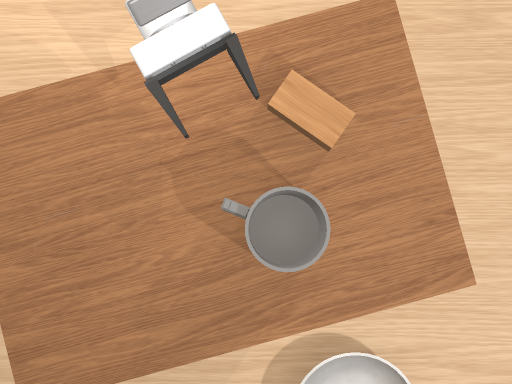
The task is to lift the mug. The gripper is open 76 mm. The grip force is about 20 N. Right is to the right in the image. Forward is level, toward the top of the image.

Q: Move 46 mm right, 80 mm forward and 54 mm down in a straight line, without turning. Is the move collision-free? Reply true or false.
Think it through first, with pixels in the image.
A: Path of the gripper's tip: (222, 117) to (267, 50)
Height above the table: 99 mm to 44 mm
Nothing is in the way.
Answer: true
